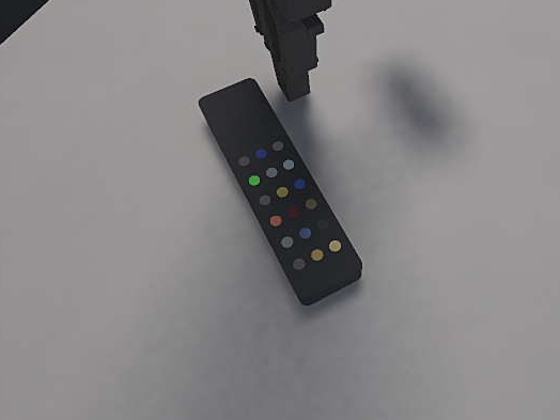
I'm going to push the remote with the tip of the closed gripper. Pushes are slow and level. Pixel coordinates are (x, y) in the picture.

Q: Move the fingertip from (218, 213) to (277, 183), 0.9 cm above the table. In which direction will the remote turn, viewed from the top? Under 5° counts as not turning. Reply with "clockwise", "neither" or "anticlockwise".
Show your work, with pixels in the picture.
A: In the picture, it goes mostly right.
The center of mass is at (276, 184).
The push's line passes through the center of mass.
Pushing right, through the center of mass, slides it with almost no turn.
Answer: neither
